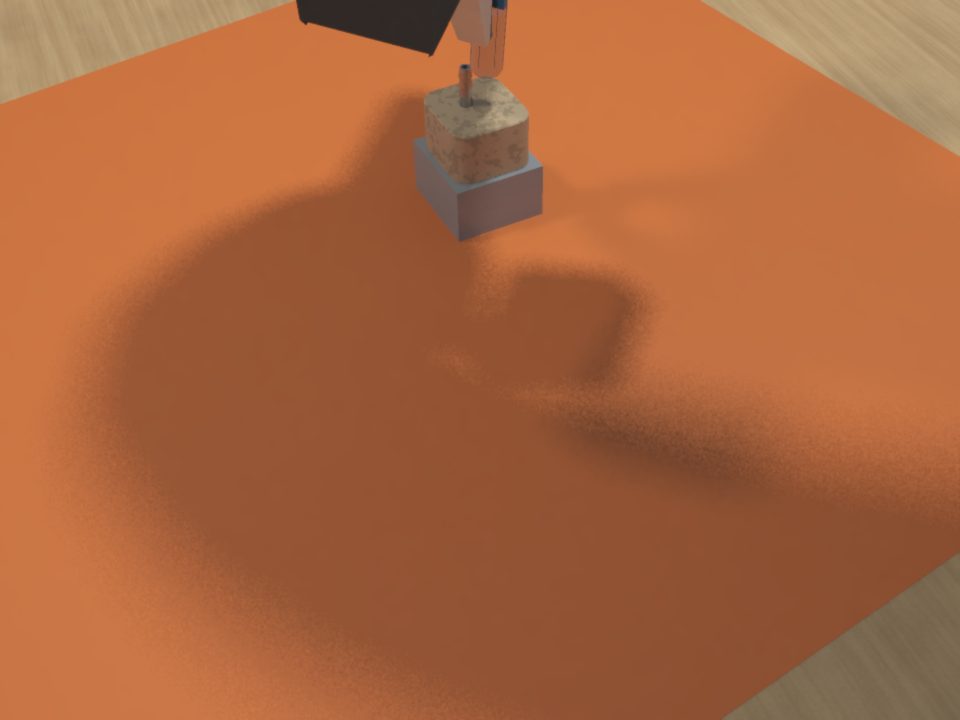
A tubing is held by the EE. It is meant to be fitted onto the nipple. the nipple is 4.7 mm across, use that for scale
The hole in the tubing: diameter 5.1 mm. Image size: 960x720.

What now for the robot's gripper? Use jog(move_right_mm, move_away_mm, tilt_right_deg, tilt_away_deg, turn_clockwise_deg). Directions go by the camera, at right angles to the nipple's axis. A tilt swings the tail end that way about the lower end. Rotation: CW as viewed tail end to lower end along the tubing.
jog(-6.9, 2.6, -3, 17, 0)
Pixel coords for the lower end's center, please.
(486,66)
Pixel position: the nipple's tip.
(465,66)
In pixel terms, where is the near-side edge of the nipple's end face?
(465,70)
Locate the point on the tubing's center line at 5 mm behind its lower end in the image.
(487,55)
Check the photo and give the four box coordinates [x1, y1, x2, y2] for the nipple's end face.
[459, 63, 470, 70]
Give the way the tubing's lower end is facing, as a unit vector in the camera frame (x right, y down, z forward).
[-0.03, 0.48, 0.88]
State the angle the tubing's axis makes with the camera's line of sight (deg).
41°
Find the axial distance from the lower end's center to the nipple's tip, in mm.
2 mm
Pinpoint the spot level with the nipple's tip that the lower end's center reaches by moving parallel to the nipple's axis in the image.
(486,70)
